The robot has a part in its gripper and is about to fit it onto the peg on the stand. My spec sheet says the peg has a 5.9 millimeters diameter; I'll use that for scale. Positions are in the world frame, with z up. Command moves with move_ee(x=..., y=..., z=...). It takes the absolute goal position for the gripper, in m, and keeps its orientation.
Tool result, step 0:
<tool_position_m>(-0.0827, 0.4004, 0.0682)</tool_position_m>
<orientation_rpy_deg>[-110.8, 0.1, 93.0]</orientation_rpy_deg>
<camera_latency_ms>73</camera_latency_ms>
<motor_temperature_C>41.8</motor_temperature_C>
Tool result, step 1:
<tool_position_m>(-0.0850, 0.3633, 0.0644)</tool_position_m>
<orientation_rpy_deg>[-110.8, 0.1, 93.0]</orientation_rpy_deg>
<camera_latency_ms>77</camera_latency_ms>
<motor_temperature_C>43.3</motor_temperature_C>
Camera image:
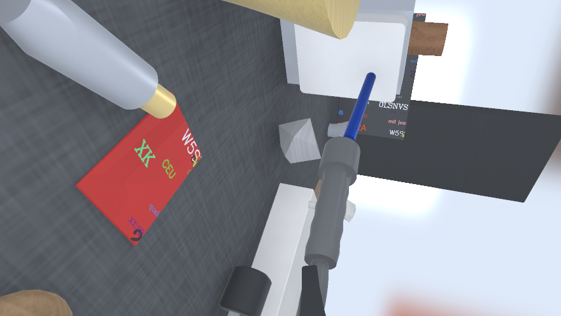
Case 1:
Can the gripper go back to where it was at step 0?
move_ee(x=-0.0827, y=0.4004, z=0.0682)
